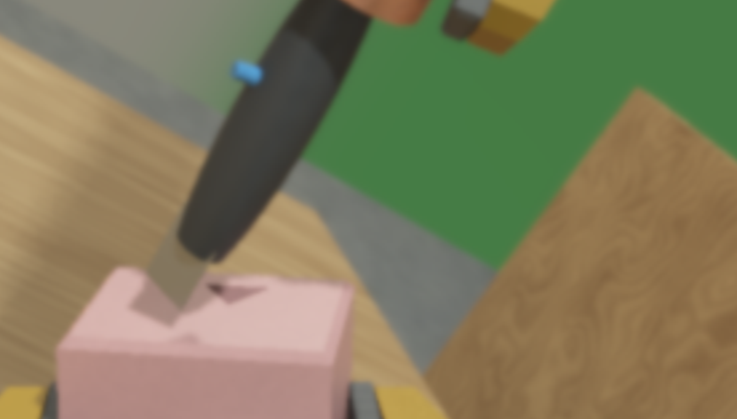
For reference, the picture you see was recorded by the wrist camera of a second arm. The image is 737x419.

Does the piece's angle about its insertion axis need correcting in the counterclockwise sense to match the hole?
No.
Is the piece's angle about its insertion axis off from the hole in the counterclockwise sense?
Yes.
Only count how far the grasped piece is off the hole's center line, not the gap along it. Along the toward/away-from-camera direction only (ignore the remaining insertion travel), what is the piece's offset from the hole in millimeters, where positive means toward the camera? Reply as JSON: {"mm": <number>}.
{"mm": 9.5}
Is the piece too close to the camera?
Yes.
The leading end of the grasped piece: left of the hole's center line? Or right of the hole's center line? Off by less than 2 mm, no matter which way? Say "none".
left
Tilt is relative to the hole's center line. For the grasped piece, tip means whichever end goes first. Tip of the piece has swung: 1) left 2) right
1
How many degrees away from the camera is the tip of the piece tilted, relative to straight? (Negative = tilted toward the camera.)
14°
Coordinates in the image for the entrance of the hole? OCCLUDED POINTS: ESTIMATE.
(234, 292)
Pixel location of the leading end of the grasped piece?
(173, 290)
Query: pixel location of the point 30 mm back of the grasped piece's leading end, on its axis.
(337, 10)
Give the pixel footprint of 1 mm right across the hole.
10.4
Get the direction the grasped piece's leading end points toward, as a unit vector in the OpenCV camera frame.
[-0.45, 0.72, 0.53]
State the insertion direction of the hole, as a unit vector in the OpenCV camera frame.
[0.00, 0.92, 0.38]
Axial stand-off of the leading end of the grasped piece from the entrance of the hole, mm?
3.5 mm
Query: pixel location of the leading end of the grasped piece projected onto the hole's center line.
(234, 257)
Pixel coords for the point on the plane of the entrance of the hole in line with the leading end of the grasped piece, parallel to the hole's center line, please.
(174, 326)
